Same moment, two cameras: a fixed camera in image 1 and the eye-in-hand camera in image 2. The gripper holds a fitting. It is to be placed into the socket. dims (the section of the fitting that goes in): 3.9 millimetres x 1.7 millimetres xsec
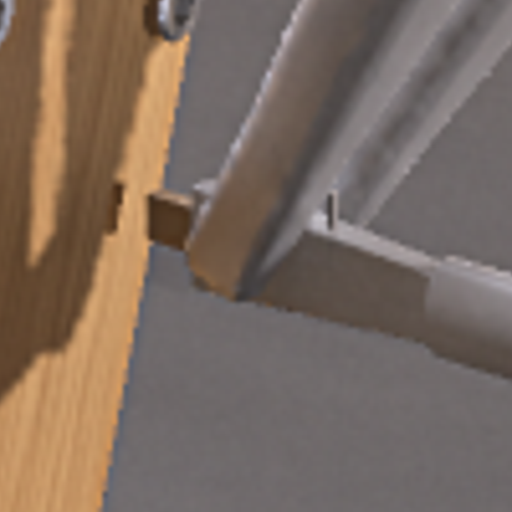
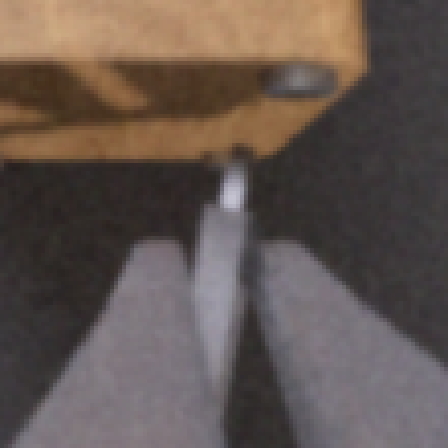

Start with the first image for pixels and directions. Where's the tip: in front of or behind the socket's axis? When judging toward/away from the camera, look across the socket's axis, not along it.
In front
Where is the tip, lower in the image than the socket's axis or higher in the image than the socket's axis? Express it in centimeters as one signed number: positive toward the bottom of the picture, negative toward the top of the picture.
-0.04
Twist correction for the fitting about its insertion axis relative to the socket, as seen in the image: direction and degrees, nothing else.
clockwise 14°
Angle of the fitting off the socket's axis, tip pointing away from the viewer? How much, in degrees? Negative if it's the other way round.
13
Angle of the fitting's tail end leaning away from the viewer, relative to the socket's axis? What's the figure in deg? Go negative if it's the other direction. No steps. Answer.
-13
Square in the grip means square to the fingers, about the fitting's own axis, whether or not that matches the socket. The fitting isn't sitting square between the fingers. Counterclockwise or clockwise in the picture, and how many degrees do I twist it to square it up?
Clockwise, 14°
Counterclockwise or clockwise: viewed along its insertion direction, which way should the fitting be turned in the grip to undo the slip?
It should be turned clockwise in the grip.
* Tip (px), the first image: (153, 213)
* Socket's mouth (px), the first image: (114, 208)
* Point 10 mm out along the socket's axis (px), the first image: (221, 238)
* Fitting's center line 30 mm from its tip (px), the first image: (447, 307)
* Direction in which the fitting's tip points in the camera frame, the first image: [-0.74, -0.17, 0.65]
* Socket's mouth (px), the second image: (251, 103)
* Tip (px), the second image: (244, 147)
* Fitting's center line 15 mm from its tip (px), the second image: (214, 321)
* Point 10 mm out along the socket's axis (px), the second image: (257, 216)
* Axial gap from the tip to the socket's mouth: 0.40 cm
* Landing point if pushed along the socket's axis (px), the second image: (242, 101)
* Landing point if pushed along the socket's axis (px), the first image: (110, 201)
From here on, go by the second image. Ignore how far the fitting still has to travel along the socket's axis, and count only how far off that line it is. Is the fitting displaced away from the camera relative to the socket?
No
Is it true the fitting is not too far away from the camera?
Yes
